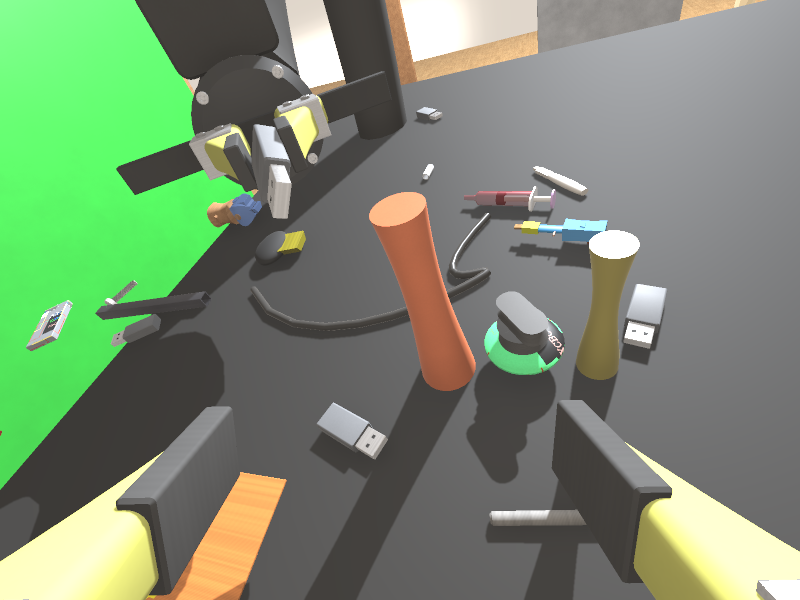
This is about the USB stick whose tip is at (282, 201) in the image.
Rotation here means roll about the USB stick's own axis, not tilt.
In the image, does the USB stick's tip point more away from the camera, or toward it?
toward
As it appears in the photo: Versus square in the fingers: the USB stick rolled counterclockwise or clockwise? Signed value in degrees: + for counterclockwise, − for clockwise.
-29
